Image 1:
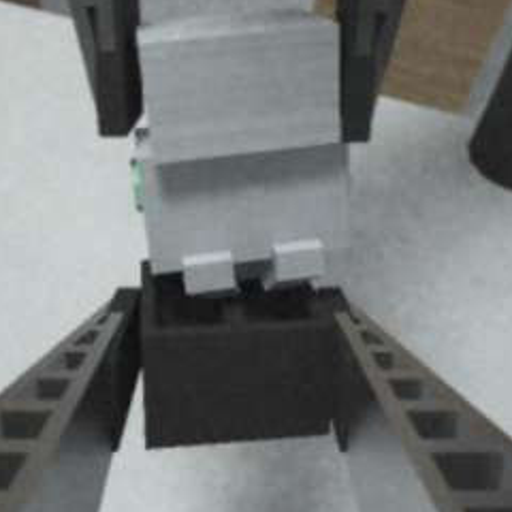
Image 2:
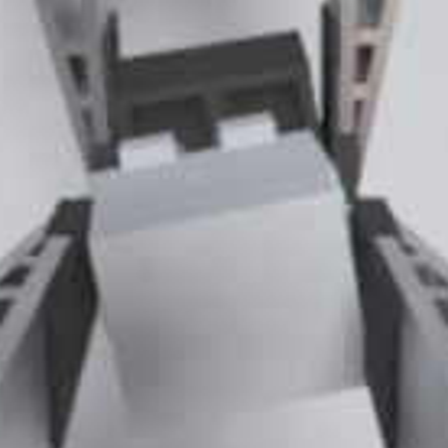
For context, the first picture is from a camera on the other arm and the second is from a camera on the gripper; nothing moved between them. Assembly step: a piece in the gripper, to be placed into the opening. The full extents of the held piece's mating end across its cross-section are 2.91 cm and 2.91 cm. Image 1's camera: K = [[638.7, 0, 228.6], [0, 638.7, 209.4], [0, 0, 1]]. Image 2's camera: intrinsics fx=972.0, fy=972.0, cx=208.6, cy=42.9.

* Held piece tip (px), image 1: (246, 273)
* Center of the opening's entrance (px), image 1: (227, 287)
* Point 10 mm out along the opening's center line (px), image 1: (228, 247)
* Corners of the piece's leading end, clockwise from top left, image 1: (203, 260), (275, 250), (293, 287), (212, 298)
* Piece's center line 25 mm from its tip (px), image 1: (238, 172)
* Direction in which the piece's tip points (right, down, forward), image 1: [0.07, 0.91, 0.40]
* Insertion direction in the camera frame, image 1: [-0.01, 0.95, 0.30]
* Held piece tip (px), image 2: (206, 189)
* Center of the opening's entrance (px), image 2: (226, 173)
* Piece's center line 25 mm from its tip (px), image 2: (216, 235)
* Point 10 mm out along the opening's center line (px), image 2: (227, 195)
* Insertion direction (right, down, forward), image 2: [0.00, -0.28, 0.96]
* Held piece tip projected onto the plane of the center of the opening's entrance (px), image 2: (206, 184)
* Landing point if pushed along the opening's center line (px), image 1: (245, 284)
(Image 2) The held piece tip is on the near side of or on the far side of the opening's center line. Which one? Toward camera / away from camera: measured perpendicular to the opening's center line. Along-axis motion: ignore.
Far side
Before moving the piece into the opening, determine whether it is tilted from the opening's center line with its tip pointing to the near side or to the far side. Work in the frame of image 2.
Far side
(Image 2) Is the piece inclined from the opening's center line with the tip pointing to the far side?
Yes
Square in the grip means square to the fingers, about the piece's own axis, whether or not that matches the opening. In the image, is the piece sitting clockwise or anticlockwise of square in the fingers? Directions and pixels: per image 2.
anticlockwise
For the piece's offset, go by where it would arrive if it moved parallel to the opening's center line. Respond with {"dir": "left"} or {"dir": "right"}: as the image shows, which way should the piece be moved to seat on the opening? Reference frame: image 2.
{"dir": "right"}
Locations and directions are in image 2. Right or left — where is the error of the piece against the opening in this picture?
Left
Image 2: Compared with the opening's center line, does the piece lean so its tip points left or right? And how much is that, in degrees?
5 degrees left
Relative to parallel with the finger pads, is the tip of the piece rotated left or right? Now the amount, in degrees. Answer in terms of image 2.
5 degrees left
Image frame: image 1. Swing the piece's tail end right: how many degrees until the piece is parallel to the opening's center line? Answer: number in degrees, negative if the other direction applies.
5
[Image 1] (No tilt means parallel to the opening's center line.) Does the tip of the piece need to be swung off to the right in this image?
No.
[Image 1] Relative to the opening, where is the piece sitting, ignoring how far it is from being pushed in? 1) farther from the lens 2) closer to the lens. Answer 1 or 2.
1
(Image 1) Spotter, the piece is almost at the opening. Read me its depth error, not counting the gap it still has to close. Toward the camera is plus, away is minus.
-2.1 mm
